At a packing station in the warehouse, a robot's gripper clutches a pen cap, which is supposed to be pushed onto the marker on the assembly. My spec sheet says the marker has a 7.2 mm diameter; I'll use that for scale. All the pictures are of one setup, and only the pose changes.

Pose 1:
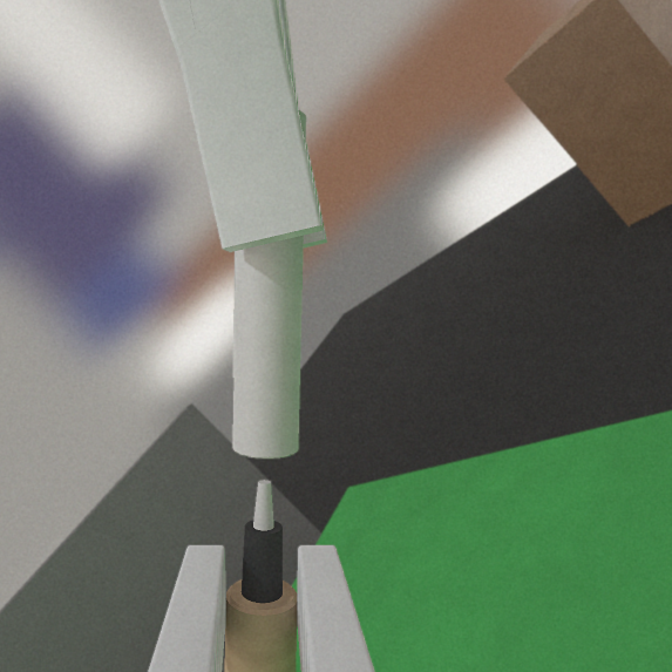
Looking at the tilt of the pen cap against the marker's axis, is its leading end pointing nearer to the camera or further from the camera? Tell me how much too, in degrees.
0.1° further

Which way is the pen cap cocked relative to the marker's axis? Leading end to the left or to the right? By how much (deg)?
0.1° right

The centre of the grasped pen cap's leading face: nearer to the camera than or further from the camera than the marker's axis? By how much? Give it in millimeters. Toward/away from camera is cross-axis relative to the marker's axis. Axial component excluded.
0.7 mm nearer

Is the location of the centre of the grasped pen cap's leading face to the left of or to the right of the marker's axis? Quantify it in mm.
0.0 mm

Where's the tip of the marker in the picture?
[264, 481]

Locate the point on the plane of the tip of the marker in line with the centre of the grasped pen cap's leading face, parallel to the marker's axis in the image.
[264, 483]

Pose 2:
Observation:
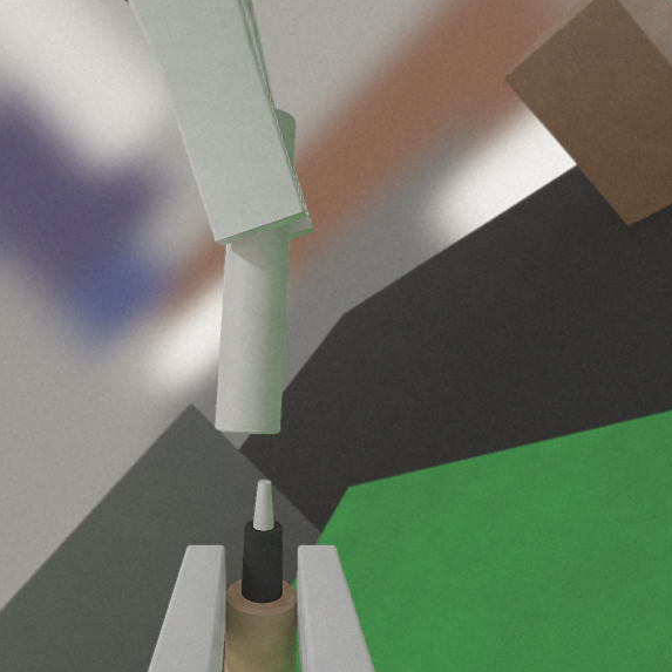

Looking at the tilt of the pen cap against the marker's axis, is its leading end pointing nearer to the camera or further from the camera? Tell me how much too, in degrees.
8.7° nearer

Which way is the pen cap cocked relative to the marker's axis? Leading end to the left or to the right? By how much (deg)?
2.0° left

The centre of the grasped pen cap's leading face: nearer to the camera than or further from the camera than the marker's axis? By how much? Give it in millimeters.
0.6 mm further

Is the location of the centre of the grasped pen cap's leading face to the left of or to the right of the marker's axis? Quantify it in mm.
3.1 mm left

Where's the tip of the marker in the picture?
[264, 481]

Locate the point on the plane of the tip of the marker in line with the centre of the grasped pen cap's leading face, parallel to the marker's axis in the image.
[246, 480]

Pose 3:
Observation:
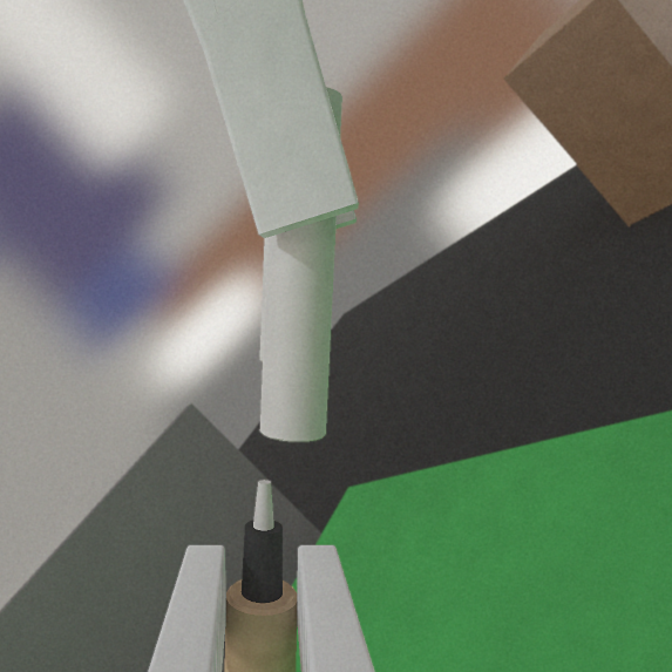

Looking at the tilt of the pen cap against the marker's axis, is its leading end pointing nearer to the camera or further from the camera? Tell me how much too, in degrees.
1.3° further

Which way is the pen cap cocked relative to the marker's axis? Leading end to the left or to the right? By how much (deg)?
1.0° left

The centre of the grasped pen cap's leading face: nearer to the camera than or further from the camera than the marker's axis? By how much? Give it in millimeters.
0.6 mm nearer

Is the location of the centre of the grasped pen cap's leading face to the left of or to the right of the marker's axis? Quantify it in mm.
4.6 mm right

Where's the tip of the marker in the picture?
[264, 481]

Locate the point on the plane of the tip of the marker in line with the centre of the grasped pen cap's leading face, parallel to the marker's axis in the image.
[291, 483]

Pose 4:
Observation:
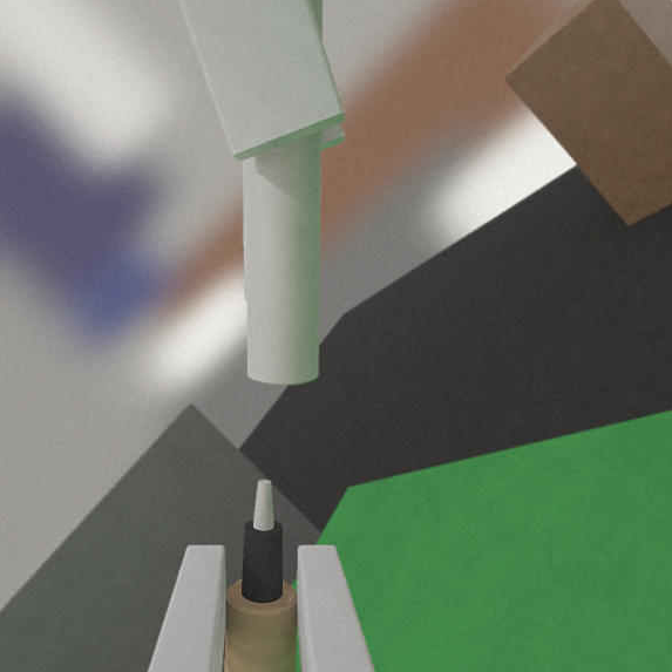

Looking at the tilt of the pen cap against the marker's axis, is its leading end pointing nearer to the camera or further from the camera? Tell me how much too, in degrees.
7.0° further

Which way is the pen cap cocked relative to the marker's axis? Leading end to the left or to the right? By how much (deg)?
1.5° right

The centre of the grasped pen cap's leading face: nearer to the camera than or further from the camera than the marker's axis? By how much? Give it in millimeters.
6.7 mm nearer

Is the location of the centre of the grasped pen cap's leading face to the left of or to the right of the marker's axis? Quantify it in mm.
2.6 mm right

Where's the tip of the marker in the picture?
[264, 481]

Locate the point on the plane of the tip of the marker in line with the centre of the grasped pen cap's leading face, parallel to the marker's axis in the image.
[279, 496]

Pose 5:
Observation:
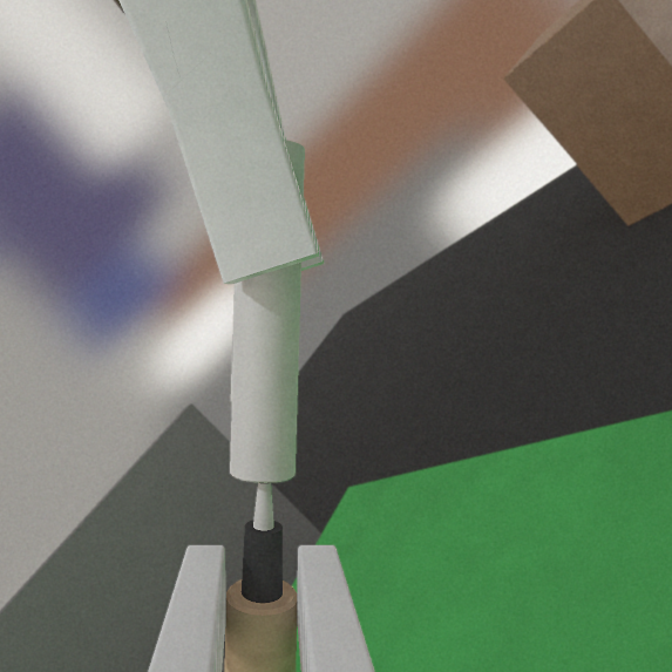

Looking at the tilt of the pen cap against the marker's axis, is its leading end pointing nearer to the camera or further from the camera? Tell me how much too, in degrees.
2.9° nearer

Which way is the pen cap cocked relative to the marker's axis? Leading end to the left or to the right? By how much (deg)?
0.4° left

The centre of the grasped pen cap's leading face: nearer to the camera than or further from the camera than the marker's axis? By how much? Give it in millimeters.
0.6 mm nearer

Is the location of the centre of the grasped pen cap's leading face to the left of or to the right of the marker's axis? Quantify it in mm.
0.4 mm left

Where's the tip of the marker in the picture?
[264, 481]

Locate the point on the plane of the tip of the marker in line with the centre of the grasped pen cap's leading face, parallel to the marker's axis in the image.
[262, 482]

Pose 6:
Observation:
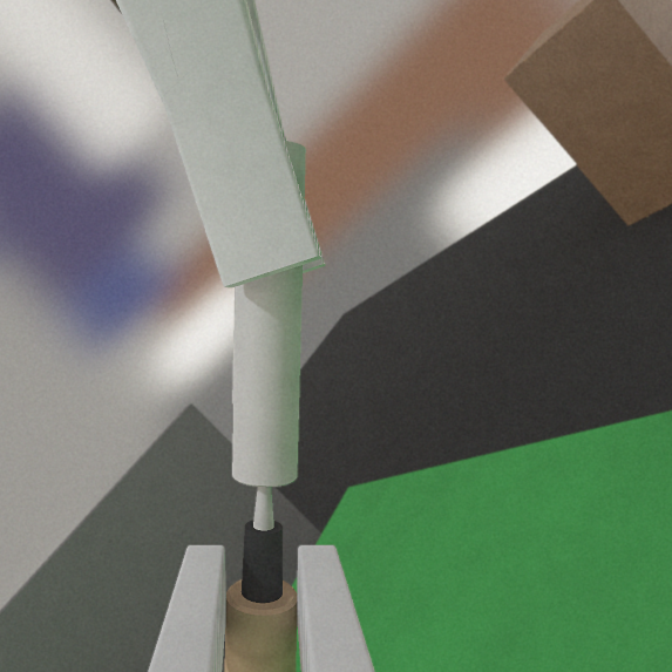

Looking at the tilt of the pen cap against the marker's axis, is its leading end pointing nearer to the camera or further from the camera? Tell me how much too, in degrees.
0.0°

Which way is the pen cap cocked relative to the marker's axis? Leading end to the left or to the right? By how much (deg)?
0.0°

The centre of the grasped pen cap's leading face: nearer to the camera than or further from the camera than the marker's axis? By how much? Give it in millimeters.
0.0 mm

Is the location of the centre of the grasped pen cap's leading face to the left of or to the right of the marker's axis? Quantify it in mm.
0.0 mm

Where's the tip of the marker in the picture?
[264, 481]

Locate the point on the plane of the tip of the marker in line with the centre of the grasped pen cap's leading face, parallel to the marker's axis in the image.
[264, 481]

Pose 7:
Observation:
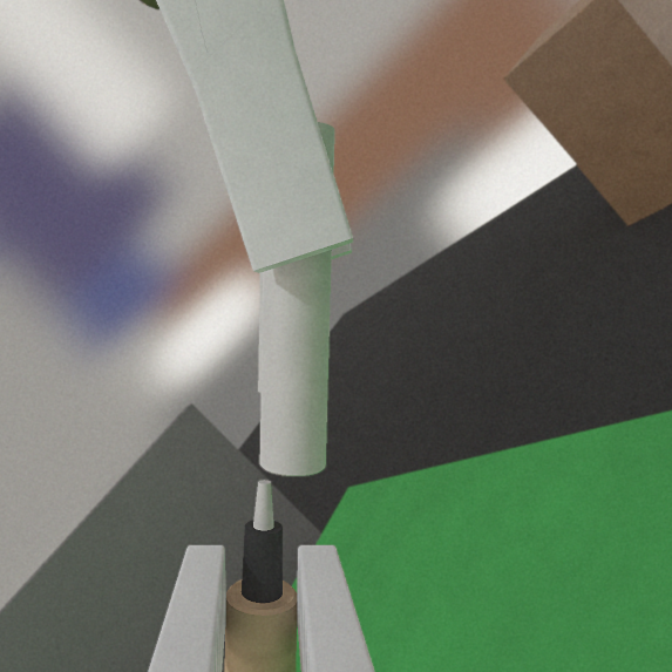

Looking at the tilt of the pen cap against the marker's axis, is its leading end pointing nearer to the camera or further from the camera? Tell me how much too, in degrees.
2.0° further

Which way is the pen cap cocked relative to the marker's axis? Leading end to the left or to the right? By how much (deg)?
0.3° right

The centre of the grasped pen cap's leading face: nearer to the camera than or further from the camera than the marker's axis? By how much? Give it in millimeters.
0.8 mm nearer

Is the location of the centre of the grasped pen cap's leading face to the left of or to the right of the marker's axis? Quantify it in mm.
4.7 mm right

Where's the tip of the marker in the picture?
[264, 481]

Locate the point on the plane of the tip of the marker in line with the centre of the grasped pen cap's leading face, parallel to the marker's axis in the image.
[292, 484]

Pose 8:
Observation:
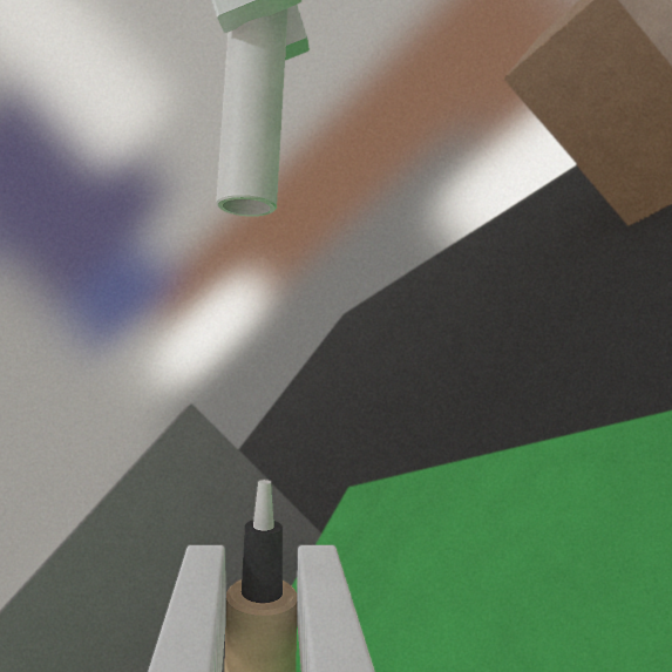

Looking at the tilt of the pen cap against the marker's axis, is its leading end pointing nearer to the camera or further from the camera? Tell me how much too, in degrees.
9.4° nearer

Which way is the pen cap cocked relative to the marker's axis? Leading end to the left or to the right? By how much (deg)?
2.1° left

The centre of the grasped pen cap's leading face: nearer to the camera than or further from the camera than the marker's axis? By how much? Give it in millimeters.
9.2 mm further

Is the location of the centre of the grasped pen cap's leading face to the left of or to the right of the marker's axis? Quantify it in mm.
4.3 mm left

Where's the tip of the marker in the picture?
[264, 481]

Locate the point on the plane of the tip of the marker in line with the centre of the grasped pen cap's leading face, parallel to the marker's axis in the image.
[241, 465]
